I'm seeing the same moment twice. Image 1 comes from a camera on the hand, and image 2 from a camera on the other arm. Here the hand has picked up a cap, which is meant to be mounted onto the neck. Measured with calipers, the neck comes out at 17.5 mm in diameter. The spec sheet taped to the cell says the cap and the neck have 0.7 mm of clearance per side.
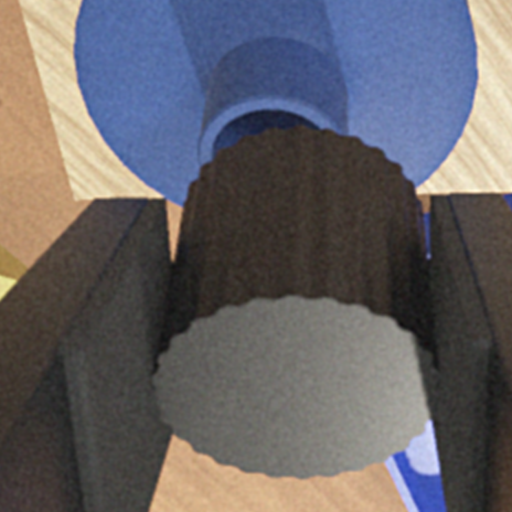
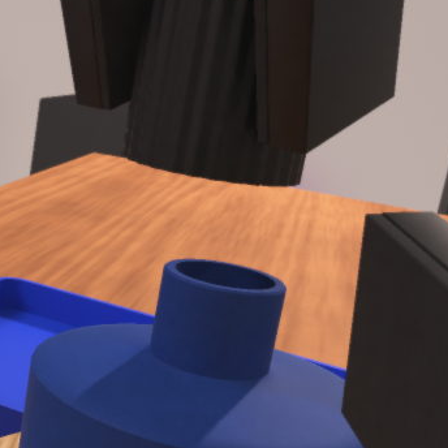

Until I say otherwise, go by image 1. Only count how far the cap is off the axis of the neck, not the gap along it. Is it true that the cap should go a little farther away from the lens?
Yes
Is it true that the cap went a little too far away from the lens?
No
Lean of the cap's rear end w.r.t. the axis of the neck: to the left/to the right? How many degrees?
0 degrees
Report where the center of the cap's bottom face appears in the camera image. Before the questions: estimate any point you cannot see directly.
(304, 225)
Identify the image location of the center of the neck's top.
(273, 160)
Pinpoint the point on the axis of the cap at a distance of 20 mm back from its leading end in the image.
(299, 374)
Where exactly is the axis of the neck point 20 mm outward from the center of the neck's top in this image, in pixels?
(264, 281)
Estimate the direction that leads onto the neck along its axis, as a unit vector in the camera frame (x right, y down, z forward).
[-0.04, -0.69, 0.72]
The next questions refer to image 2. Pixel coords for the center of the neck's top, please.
(225, 274)
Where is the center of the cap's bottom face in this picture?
(209, 168)
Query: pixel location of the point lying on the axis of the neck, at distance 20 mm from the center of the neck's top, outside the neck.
(252, 134)
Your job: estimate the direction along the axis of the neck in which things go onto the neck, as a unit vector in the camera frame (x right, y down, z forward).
[-0.14, 0.95, 0.27]
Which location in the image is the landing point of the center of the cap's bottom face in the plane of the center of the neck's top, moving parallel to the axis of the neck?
(191, 268)
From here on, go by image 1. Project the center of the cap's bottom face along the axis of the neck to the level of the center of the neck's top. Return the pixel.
(307, 141)
